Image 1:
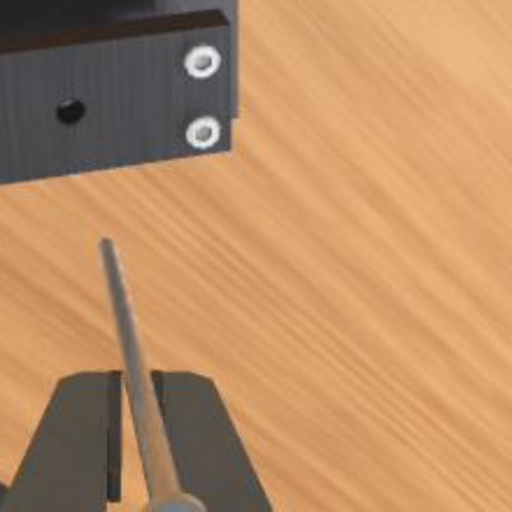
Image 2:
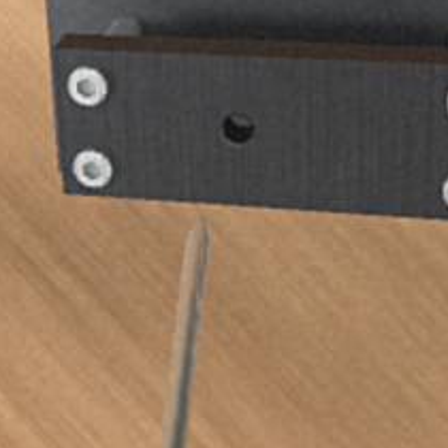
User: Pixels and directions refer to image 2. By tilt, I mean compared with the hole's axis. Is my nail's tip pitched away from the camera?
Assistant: No.
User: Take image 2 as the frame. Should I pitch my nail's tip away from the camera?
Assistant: Yes.
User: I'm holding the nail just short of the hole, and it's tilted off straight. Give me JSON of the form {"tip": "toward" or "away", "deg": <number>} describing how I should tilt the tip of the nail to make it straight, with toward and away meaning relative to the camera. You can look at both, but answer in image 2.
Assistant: {"tip": "away", "deg": 14}
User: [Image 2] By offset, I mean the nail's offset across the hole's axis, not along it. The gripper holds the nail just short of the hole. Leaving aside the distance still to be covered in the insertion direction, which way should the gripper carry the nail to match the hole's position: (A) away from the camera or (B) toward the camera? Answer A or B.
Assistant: A
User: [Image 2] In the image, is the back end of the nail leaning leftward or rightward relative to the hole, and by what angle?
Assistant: Rightward, 10°
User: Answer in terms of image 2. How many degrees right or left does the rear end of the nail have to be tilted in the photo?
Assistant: 10° left.
